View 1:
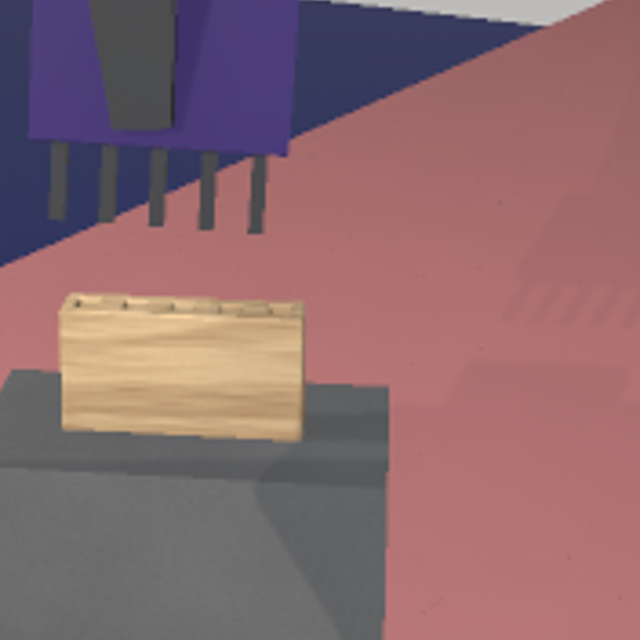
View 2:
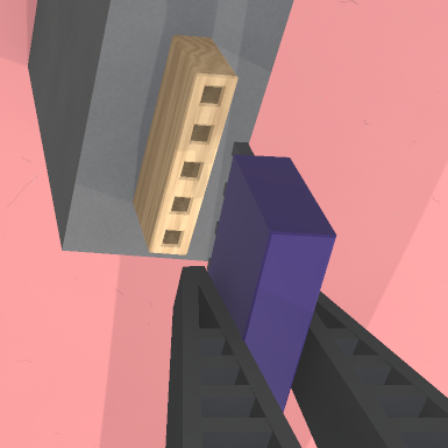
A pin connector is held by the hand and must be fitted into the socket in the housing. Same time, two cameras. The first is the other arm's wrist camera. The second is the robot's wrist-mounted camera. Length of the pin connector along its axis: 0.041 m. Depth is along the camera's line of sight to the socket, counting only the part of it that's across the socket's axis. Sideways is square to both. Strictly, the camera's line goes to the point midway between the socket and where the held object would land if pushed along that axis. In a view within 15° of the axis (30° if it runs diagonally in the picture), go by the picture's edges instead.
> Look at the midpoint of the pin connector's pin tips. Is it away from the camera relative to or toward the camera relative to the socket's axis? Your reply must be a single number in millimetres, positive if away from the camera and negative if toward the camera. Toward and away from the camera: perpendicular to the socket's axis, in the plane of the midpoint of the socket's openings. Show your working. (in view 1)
View 1: leading end at x=156, y=225, socket at x=183, y=306
View 2: leading end at x=222, y=227, socket at x=190, y=170
Let g be the gap along the axis, d the offset away from view 1's camera, and s the offset to the right in view 1
s ≈ -4.2 mm
In view 1 it looks 12.9 mm out along the axis: 0.93 g + 0.38 d = 12.9
In view 2 it looks 0.8 mm across the axis (right is positive): -0.9 d + 0.44 s = 0.8
Solving: g = 15.1 mm, d = -2.9 mm
Answer: -2.9
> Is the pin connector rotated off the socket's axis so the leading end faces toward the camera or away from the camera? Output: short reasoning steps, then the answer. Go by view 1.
If it were straight, the pin connector would be seen about 71° from end-on
It's seen about 75° from end-on
Its rear end leans 75 - 71 = 4° away from the camera, so its leading end points toward the camera
Answer: toward
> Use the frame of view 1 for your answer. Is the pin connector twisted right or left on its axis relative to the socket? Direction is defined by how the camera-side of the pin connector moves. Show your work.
Across its leading end, its midline runs from x=50, y=217 to x=263, y=232
Matched to the socket, that would run from x=51, y=216 to x=262, y=234
So it's rolled about 3° right
Answer: right
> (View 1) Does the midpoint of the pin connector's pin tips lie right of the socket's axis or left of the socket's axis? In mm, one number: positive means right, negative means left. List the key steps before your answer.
Leading end at x=156, y=225, socket at x=183, y=306
Gap along the axis ≈ 15.1 mm
Pushed straight in, it lands at x=157, y=313
Its miss has a component of 25.5 px left
Scale that way ≈ 6.09 px/mm
Offset = 25.5 / 6.09 = 4.2 mm
Answer: -4.2
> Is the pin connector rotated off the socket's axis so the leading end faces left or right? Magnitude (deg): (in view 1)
4 degrees left
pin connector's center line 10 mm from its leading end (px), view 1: x=159, y=164
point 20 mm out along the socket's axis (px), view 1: x=181, y=190
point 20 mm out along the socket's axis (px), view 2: x=214, y=222
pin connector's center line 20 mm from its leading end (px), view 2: x=243, y=282
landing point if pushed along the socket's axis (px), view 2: x=203, y=188
